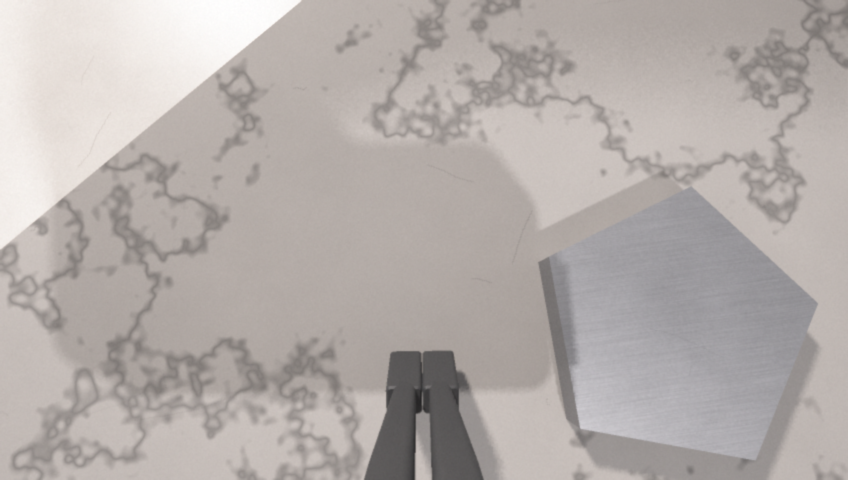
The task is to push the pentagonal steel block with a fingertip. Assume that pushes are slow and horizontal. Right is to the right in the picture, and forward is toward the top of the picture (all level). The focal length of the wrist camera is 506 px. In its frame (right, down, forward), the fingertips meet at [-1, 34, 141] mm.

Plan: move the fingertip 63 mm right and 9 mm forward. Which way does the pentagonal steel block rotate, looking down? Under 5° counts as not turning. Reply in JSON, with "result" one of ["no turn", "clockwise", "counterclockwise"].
{"result": "no turn"}
